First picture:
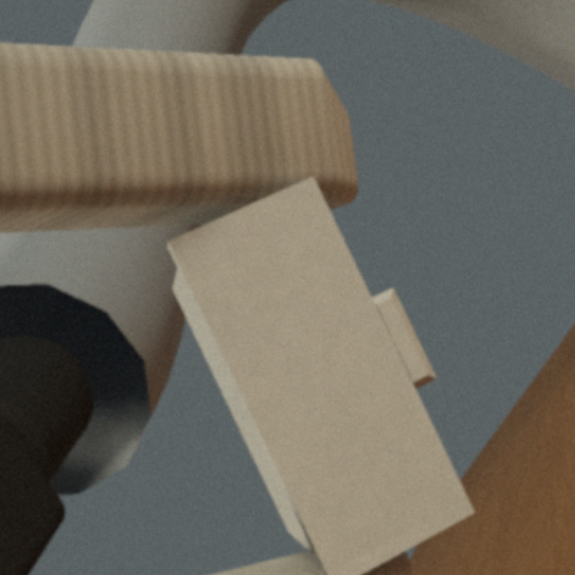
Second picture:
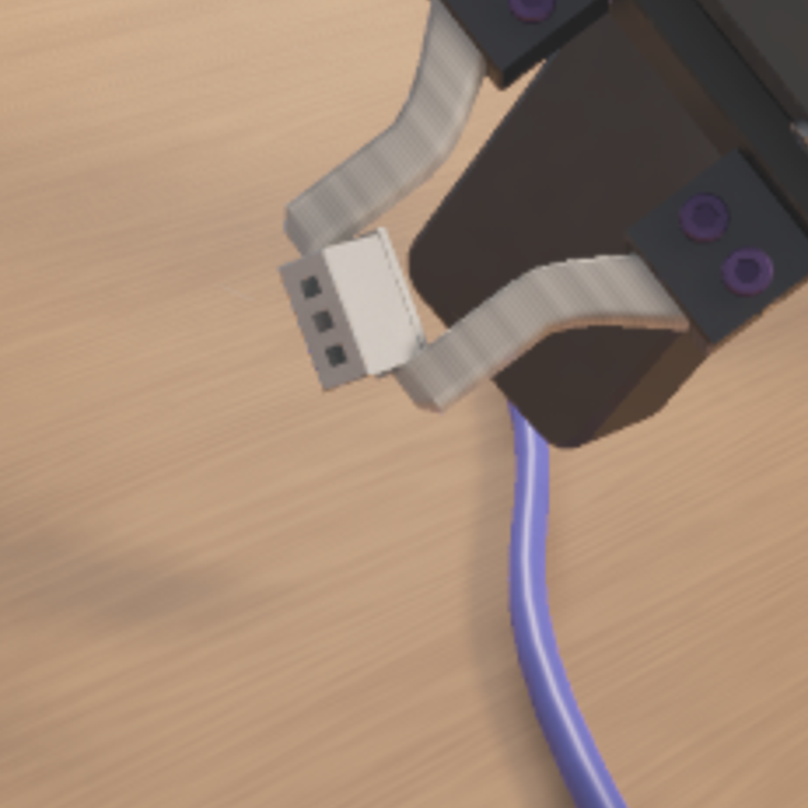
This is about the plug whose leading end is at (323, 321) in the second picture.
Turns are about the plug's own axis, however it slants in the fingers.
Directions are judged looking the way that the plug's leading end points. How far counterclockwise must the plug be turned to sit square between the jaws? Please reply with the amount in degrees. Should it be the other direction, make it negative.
-18
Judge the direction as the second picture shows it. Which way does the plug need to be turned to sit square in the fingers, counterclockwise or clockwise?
Counterclockwise
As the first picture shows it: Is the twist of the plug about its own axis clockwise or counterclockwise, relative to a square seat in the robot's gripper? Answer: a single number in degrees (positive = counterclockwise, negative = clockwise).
18
